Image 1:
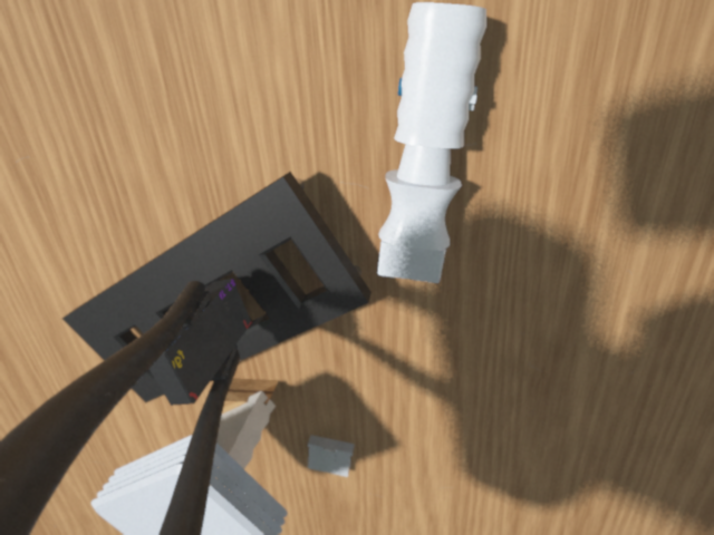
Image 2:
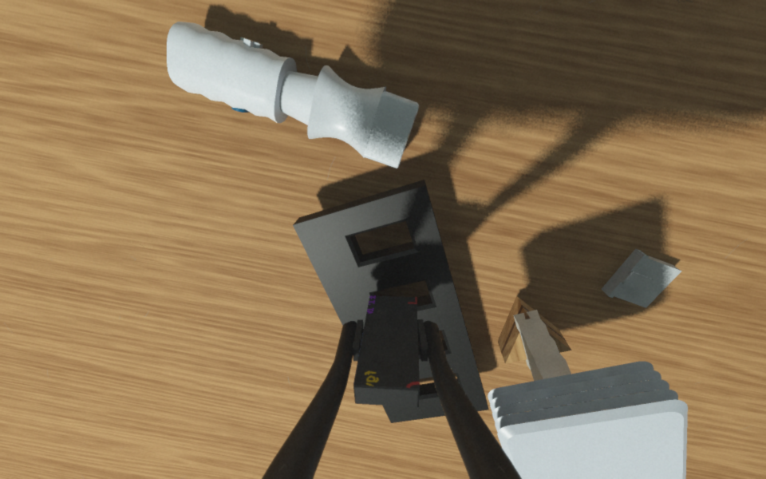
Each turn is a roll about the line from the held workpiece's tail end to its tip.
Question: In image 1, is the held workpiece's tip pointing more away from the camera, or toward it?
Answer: Away
